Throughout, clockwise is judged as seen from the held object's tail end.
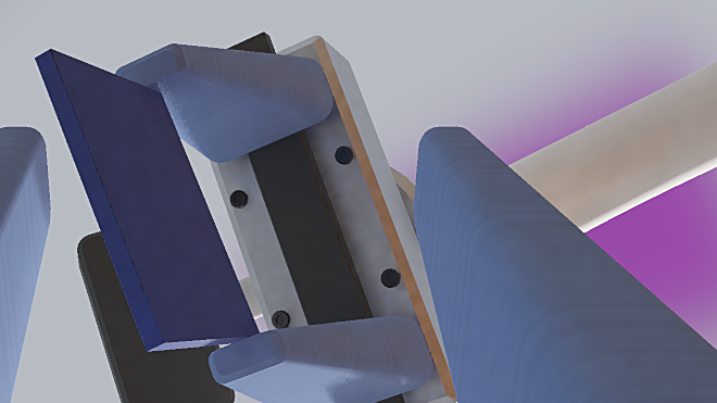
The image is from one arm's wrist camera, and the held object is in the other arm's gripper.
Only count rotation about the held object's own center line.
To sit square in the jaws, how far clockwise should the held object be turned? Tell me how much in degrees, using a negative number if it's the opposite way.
-4
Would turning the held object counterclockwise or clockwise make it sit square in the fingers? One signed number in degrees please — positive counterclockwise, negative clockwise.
4
